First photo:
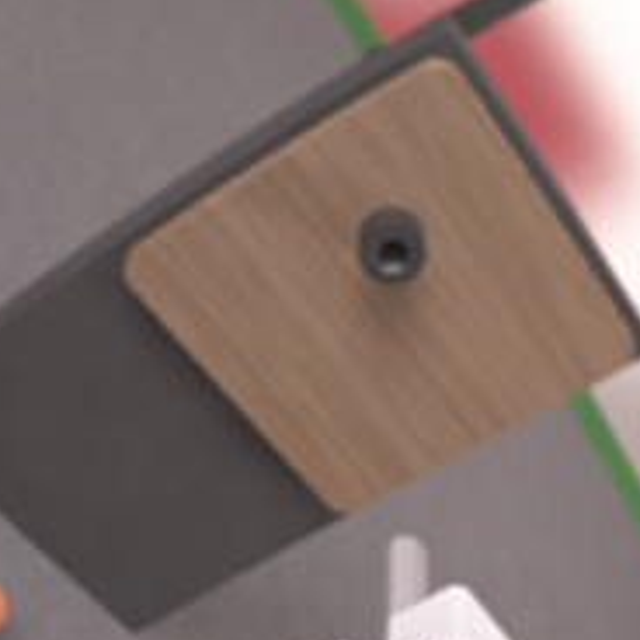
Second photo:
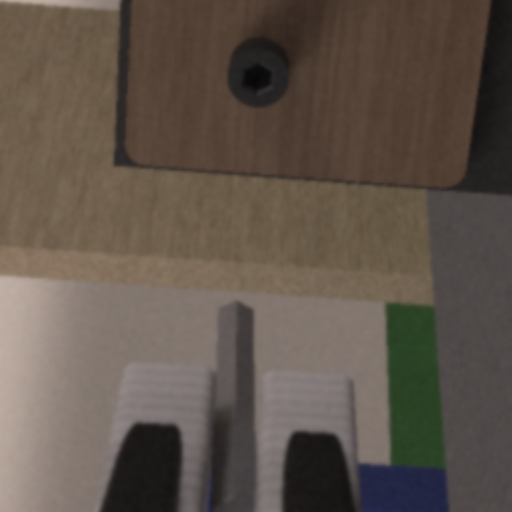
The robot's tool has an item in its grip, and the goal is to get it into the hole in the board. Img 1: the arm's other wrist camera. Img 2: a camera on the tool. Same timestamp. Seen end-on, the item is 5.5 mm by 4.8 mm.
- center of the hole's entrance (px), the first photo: [392, 255]
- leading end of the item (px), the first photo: [404, 550]
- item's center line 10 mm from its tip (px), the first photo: [403, 602]
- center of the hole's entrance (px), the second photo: [258, 78]
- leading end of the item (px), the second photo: [235, 316]
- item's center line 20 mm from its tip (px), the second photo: [234, 412]
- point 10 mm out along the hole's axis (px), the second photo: [257, 96]
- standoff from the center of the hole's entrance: 86 mm
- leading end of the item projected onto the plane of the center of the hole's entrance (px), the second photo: [254, 83]
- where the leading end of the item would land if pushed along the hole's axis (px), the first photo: [391, 248]
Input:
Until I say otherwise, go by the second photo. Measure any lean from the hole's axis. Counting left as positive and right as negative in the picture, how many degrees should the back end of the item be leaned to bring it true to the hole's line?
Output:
2°
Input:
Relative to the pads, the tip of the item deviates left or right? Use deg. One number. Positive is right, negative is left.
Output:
-2
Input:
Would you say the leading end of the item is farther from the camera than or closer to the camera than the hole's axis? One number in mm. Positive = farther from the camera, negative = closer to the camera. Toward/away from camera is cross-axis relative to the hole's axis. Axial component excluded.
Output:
+1
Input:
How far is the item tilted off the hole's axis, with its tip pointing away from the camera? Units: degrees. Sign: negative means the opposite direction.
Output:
-1
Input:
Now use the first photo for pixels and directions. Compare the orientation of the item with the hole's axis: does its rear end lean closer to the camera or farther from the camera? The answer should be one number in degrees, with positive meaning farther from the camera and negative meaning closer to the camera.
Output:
+1
